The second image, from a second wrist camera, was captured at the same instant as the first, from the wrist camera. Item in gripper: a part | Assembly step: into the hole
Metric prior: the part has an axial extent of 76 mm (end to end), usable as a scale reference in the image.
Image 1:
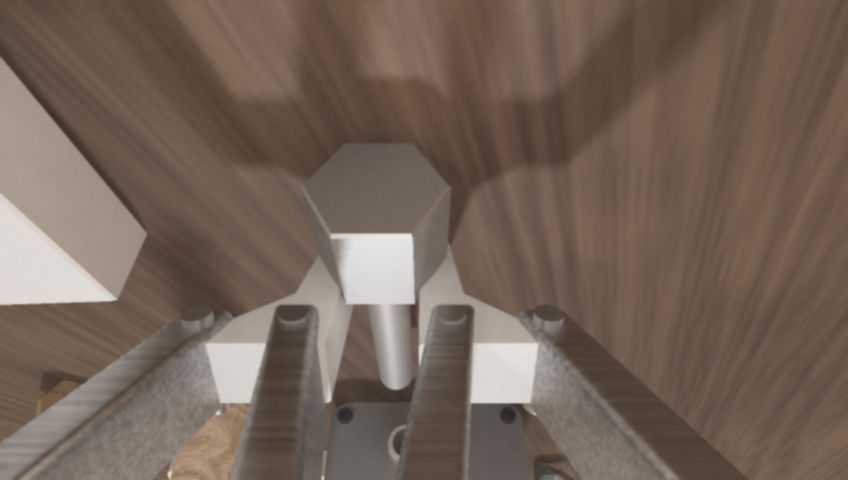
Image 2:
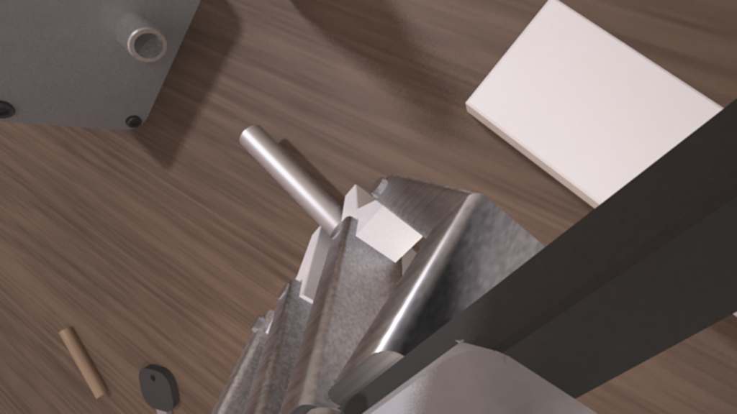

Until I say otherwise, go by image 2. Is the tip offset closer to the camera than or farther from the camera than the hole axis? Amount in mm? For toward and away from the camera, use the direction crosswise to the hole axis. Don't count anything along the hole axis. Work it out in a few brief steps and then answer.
Image 2: tip at [250, 135], hole at [149, 46]
Image 1: tip at [396, 373], hole at [405, 442]
Let g be the gap along the axis, d the offset away from image 2's camera, and s the offset to the right in image 2
s ≈ 3.6 mm
In image 2 it looks 35.6 mm out along the axis: 0.65 g + 0.76 d - 0.01 s = 35.6
In image 1 it looks -0.1 mm across the axis (right is positive): 0.6 d - 0.8 s = -0.1
Solving: g = 49.4 mm, d = 4.6 mm
Answer: 4.6 mm farther
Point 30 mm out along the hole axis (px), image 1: [402, 415]
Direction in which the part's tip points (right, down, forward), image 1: [0.00, 0.62, 0.78]
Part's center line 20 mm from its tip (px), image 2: [288, 173]
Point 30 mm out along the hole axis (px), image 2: [201, 99]
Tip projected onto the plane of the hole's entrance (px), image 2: [165, 48]
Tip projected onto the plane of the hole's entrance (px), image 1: [403, 426]
